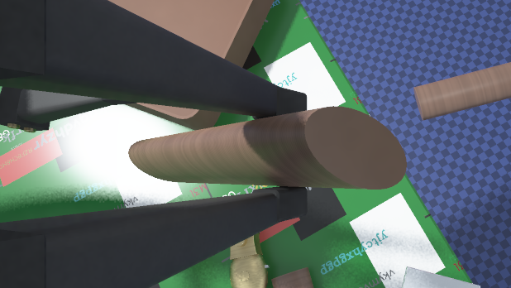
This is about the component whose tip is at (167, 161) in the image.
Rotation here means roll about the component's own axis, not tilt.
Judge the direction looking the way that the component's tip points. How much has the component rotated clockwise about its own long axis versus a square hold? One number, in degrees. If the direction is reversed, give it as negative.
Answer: 18

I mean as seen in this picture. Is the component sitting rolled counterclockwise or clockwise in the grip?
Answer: clockwise

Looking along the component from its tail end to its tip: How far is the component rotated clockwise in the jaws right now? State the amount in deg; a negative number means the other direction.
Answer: 18

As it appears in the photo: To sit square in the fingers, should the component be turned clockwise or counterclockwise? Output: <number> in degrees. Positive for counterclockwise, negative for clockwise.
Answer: 18
